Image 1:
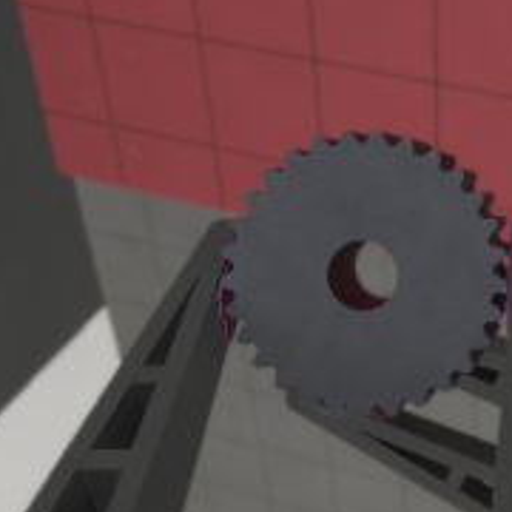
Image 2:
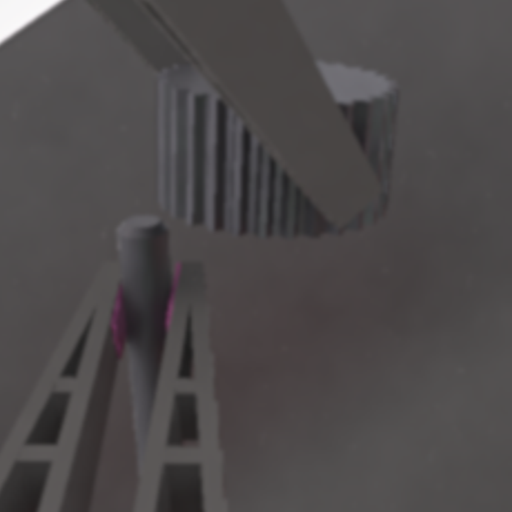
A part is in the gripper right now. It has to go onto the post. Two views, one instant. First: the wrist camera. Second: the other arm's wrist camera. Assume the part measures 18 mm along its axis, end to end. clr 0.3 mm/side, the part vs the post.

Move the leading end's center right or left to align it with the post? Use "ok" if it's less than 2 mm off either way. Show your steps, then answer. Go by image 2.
Leading end at (272, 199), post at (142, 221)
Gap along the axis ≈ 3.1 mm
Pushed straight on, it lands at (272, 219)
Its miss has a component of 130.4 px right
Scale that way ≈ 6.67 px/mm
Offset = 130.4 / 6.67 = 19.6 mm
Final answer: Left
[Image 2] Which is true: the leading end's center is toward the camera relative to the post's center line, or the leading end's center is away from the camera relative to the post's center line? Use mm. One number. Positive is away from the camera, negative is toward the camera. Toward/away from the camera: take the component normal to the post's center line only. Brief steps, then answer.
Image 2: leading end at (272, 199), post at (142, 221)
Image 1: leading end at (386, 266), post at (333, 392)
Let g be the gap along the axis, d the offset away from image 2's camera, and s the offset to the right in image 2
s ≈ 19.6 mm
In image 2 it looks 1.9 mm out along the axis: 0.94 g + 0.34 d - 0.02 s = 1.9
In image 1 it looks -6.2 mm across the axis (right is positive): -0.91 d - 0.4 s = -6.2
Solving: g = 3.1 mm, d = -1.8 mm
Final answer: -1.8
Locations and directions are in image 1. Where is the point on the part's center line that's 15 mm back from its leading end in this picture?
(366, 273)
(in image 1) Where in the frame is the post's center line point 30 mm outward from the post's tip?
(277, 452)
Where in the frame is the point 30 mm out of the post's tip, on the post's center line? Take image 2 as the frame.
(125, 15)
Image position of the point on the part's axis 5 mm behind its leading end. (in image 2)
(273, 167)
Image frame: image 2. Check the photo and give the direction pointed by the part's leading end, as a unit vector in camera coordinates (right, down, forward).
[-0.04, 0.91, 0.41]
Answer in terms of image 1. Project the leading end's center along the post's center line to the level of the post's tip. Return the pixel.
(390, 263)
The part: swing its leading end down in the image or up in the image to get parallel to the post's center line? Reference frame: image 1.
Up
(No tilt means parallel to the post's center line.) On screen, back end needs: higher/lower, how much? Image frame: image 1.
Lower, 4°
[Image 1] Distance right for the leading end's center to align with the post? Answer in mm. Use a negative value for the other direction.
-8.1
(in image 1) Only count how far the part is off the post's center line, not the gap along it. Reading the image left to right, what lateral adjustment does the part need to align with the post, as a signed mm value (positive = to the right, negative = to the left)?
-8.1 mm
